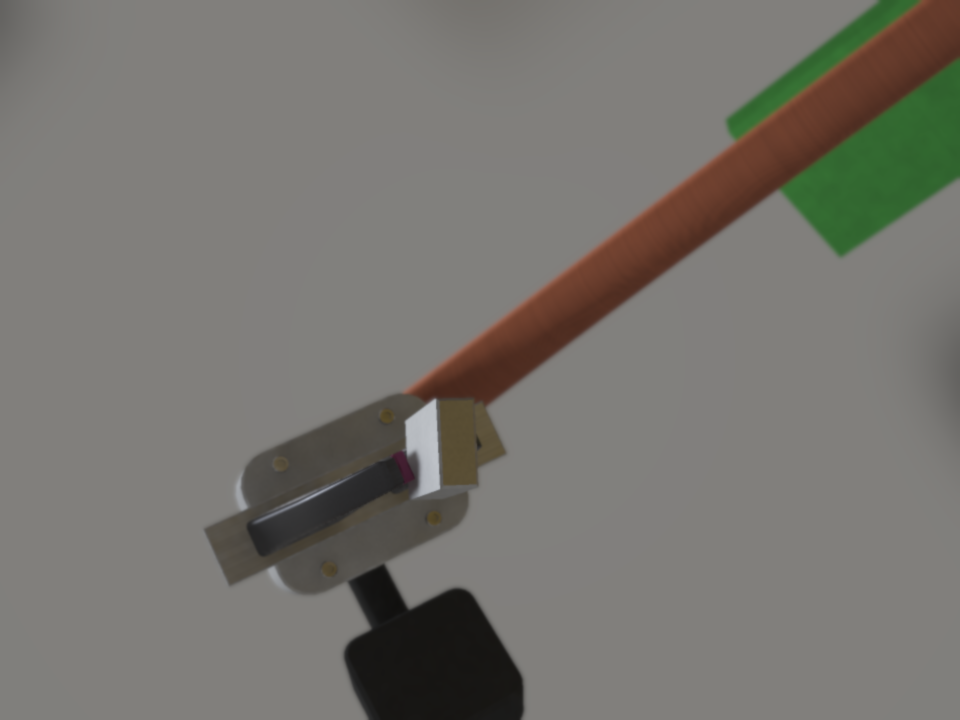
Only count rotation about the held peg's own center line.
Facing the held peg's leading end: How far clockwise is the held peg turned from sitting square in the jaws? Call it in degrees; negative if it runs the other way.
23

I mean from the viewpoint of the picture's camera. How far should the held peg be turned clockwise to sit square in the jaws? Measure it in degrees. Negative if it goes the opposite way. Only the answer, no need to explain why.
-23
